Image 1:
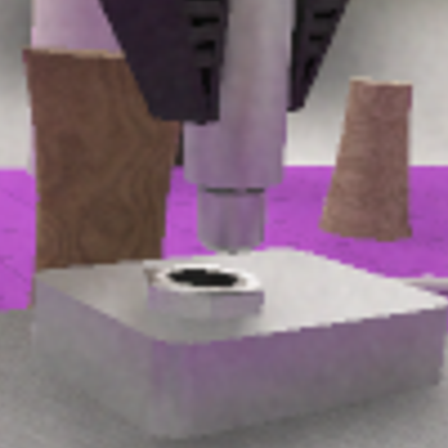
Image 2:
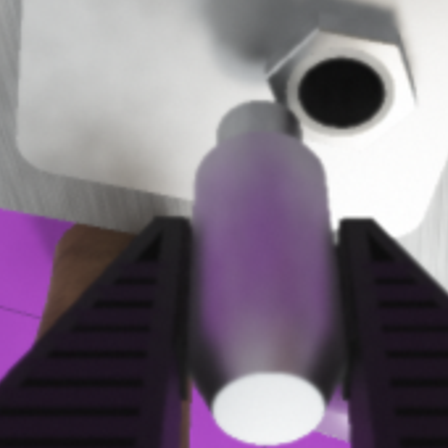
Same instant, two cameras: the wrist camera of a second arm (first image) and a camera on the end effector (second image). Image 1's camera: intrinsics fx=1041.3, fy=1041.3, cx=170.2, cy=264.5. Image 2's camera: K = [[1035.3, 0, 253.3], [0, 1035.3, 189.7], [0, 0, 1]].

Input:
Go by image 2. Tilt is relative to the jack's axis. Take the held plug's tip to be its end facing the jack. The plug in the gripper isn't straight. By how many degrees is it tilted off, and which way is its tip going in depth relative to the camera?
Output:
1.6°, tip away from the camera
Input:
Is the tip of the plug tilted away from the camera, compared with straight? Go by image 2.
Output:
Yes
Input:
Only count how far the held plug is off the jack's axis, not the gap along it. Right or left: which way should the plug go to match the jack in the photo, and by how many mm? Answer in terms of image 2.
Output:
Right, 12.2 mm
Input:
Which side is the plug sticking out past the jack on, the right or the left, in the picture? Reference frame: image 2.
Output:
left
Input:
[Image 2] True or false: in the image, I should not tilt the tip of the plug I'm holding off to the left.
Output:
True
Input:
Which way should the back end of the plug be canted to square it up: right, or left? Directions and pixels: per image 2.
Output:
It should be canted left.
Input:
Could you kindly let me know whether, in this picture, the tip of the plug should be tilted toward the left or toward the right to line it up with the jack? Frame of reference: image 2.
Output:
The tip should be tilted toward the right.
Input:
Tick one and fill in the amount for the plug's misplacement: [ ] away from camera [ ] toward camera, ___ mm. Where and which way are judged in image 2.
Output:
Away from camera, 4.9 mm
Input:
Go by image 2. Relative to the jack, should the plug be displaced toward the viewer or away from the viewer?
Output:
Toward the viewer
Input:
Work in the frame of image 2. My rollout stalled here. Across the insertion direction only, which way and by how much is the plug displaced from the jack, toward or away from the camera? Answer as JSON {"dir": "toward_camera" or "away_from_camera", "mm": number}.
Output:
{"dir": "away_from_camera", "mm": 4.9}
